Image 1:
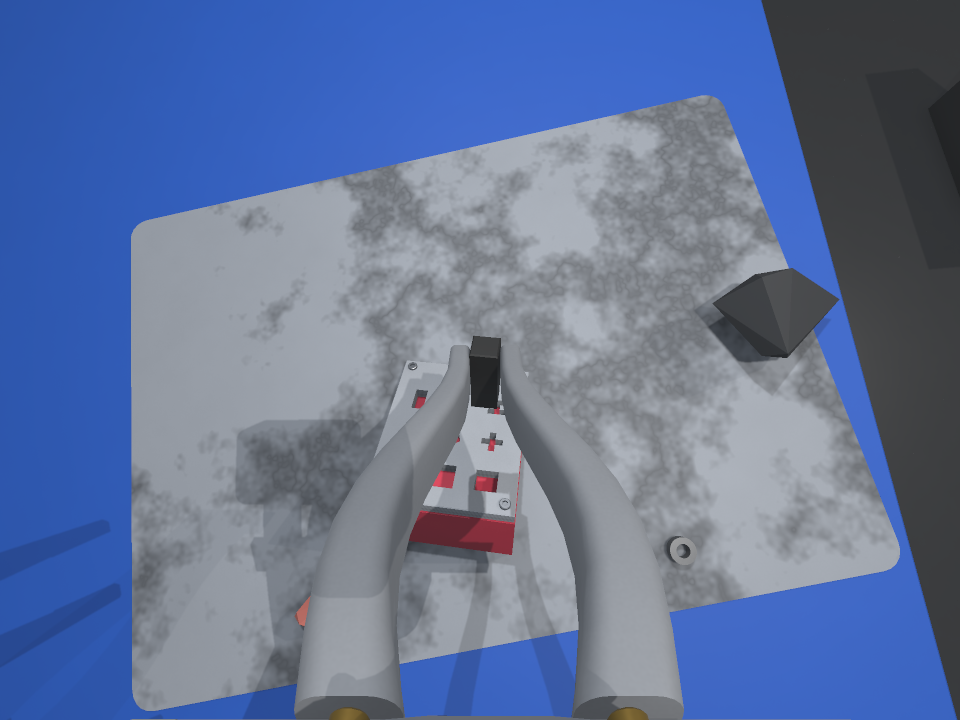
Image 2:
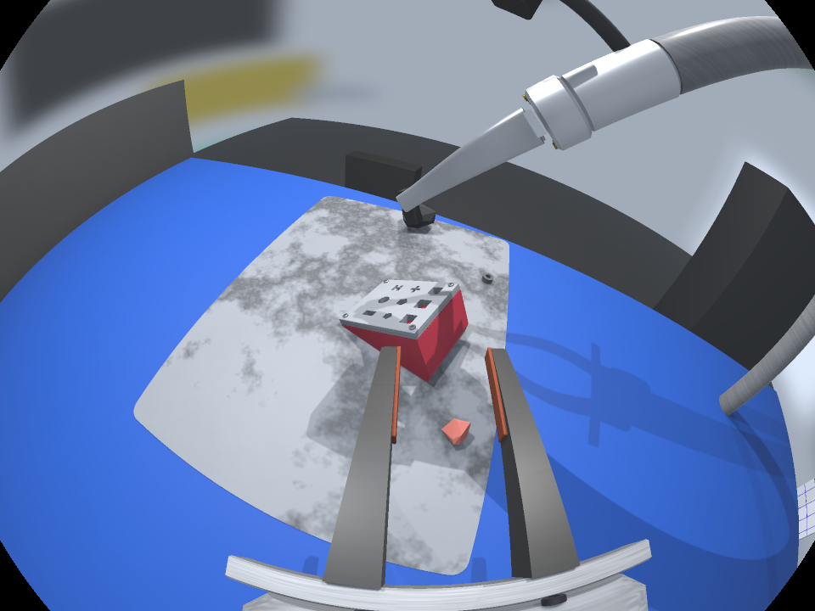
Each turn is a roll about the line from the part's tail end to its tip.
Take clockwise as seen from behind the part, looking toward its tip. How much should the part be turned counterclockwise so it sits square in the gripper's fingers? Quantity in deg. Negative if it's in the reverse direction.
8
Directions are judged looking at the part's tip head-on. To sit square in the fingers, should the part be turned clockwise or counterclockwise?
clockwise
